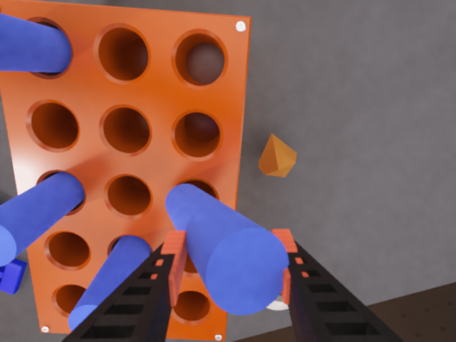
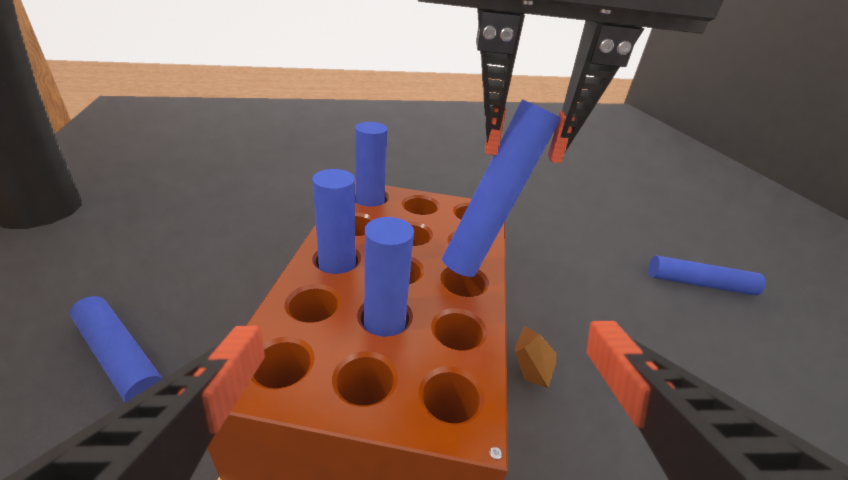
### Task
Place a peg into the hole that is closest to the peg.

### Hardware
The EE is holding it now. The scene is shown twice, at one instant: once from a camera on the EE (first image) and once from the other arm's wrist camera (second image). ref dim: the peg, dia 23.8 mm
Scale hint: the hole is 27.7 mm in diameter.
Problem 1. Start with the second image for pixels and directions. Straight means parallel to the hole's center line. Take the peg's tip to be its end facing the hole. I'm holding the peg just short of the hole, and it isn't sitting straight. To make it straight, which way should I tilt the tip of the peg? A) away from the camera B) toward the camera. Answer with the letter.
A
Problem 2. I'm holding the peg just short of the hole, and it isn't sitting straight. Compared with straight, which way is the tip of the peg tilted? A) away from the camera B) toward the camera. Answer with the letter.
B
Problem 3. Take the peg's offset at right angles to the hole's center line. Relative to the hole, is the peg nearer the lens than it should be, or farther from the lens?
Farther
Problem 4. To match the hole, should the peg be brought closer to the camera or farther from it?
Closer
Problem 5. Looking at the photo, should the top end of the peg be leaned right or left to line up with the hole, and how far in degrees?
Left, 16°
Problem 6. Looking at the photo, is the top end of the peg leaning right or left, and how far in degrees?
Right, 16°
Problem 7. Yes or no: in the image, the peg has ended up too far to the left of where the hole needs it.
Yes
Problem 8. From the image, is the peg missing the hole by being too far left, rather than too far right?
Yes
